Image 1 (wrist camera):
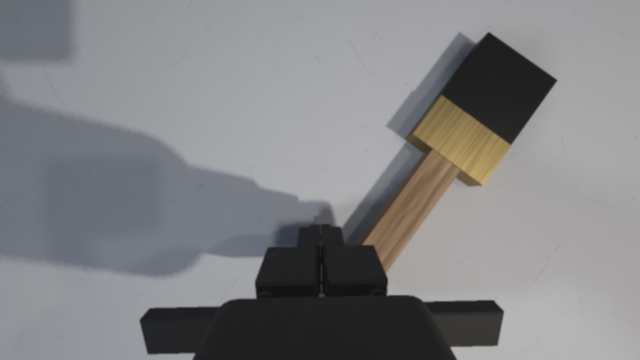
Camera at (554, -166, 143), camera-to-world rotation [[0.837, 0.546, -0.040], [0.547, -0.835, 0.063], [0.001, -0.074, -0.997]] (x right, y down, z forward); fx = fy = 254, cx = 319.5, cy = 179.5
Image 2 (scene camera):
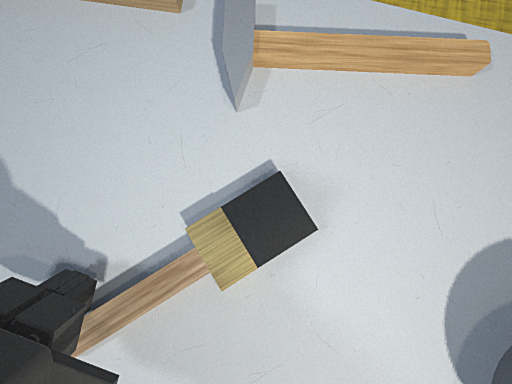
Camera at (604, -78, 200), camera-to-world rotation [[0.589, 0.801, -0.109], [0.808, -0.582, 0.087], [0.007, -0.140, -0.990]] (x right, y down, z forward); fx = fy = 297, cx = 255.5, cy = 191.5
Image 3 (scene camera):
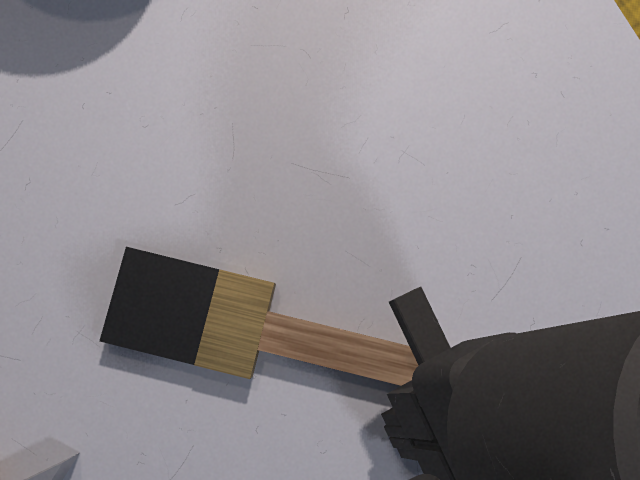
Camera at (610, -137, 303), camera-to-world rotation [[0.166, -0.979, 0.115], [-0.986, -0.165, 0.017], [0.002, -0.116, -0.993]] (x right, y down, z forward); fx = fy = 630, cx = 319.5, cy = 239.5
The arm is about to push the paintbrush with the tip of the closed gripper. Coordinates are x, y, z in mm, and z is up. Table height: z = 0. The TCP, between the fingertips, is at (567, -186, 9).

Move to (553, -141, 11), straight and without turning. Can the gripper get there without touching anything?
Yes

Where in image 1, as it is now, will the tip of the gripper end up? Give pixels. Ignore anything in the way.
(344, 158)
